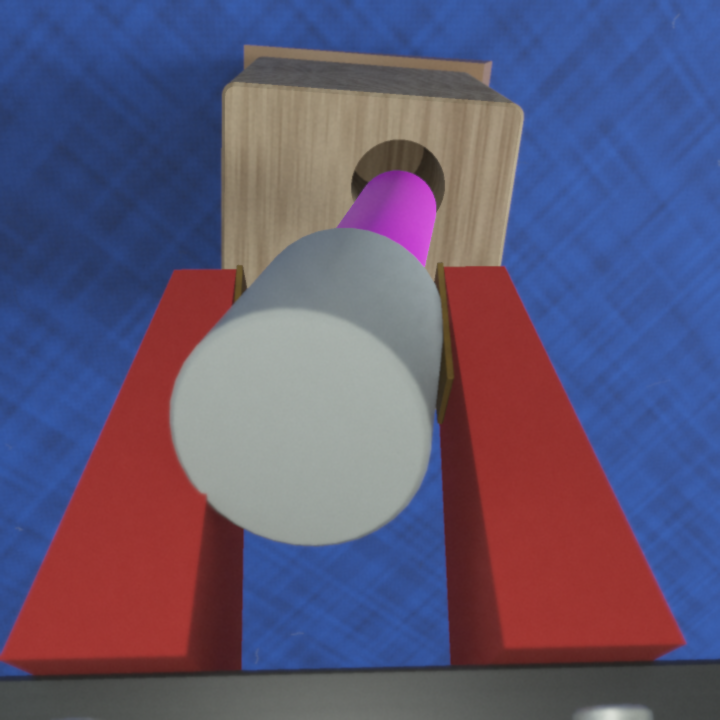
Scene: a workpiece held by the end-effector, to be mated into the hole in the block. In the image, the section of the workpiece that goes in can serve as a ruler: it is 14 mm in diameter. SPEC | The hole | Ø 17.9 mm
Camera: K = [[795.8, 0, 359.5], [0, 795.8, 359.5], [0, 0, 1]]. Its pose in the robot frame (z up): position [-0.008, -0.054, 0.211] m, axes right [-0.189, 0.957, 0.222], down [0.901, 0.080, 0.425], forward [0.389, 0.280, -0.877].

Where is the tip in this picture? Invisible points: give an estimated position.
(397, 209)
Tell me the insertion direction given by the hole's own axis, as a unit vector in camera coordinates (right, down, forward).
[-0.03, -0.42, 0.91]
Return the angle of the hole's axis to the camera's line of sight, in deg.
13.4°
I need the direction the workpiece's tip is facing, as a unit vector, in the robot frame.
[-0.01, 0.35, -0.94]
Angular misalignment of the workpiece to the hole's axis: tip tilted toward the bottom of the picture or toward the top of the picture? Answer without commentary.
Down
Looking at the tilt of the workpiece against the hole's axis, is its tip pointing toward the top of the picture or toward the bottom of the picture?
Down
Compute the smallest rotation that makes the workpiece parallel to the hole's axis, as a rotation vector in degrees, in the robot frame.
[-10, 1, 0]
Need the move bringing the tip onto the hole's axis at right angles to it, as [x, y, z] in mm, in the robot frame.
[-1.9, 0.4, 0.1]
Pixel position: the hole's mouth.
(398, 187)
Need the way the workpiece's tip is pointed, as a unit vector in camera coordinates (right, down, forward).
[0.13, -0.38, 0.92]
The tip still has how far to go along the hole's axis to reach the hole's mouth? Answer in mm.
Can't tell exactly when looking along the axis: roughly 0 to 13 mm. A look from the side would help.
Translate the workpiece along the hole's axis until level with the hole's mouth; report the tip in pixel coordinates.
(393, 197)
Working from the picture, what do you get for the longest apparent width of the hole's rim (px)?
95 px
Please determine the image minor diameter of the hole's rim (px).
92 px
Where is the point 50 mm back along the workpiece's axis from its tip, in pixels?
(360, 293)
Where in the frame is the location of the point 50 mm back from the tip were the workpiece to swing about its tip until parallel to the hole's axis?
(425, 311)
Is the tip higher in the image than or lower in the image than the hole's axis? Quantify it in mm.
Lower, 1.8 mm
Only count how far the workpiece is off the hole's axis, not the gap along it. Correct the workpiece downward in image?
No
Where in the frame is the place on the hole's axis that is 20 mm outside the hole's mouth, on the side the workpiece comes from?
(406, 214)
